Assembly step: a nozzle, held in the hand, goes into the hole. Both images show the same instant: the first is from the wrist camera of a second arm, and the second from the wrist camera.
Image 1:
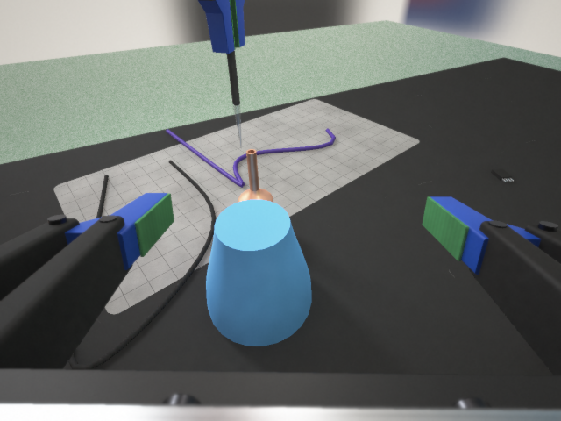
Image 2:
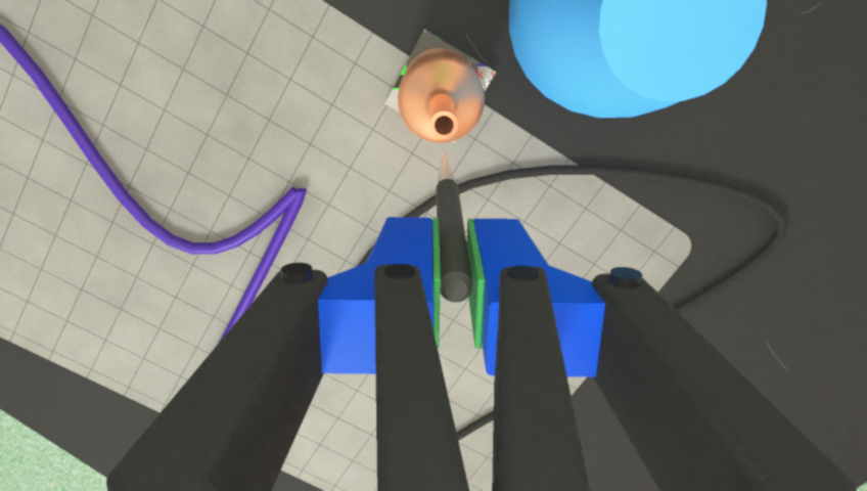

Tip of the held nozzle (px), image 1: (241, 148)
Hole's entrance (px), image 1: (251, 151)
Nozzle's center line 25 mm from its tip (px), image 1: (238, 121)
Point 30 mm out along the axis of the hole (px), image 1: (248, 118)
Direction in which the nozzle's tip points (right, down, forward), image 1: [0.01, 0.77, 0.64]
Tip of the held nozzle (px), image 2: (444, 154)
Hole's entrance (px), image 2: (443, 125)
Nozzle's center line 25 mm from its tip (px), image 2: (445, 174)
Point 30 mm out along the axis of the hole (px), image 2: (446, 145)
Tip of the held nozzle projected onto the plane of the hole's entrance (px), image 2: (443, 153)
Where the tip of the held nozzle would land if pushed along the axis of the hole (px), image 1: (241, 150)
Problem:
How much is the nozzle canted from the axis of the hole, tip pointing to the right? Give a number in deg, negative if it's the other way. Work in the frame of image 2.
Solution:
0
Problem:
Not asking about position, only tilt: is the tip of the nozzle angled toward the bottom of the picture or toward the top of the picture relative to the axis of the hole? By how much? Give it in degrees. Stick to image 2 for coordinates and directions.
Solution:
0°
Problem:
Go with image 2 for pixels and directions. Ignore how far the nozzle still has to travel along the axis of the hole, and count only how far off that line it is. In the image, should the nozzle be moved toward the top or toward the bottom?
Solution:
Top
